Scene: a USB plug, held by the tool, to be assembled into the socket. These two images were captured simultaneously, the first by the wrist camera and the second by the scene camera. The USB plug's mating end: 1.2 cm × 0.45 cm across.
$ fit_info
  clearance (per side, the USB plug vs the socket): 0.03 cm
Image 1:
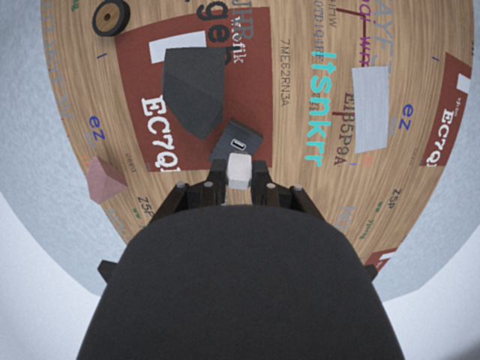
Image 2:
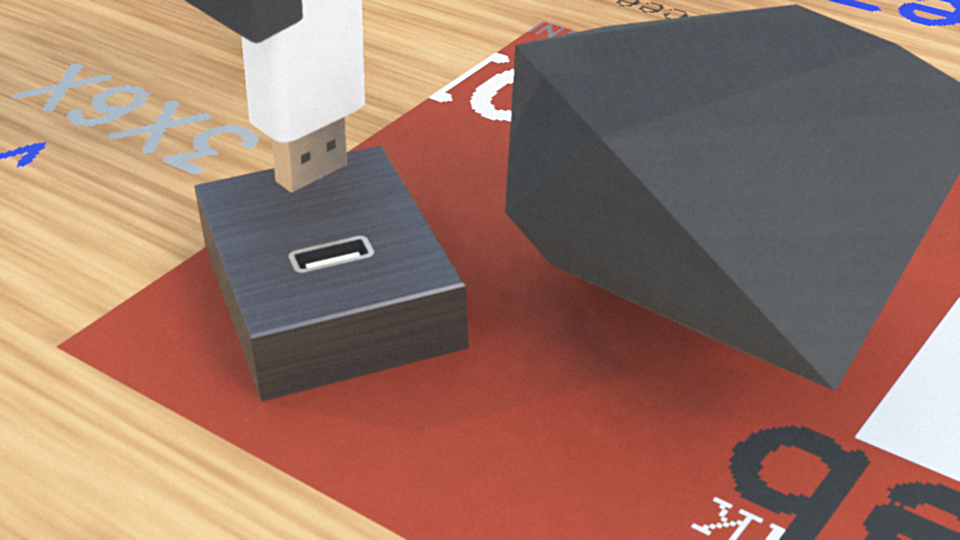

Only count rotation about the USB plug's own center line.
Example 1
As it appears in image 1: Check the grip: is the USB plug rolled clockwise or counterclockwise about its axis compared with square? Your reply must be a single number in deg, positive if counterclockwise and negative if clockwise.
-4.5
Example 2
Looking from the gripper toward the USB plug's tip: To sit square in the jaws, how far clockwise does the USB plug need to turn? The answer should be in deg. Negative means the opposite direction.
-4.5
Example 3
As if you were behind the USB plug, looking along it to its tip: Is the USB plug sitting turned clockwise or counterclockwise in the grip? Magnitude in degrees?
Clockwise, 4.5°
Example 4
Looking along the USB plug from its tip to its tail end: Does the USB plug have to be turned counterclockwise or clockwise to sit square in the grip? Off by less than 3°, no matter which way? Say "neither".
Clockwise
